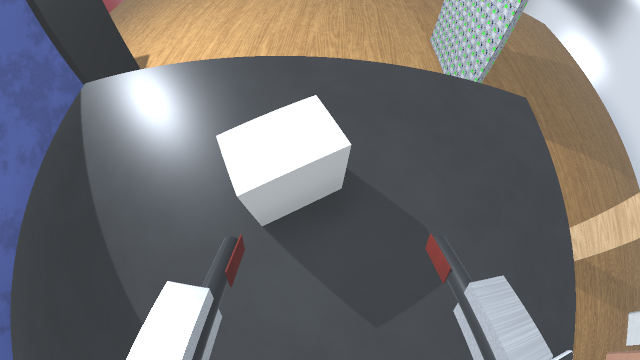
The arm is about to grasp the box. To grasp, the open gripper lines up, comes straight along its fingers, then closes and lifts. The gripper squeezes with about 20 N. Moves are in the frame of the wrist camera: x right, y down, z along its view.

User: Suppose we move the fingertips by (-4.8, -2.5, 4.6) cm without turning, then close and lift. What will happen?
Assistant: It slips out as the fingers close.
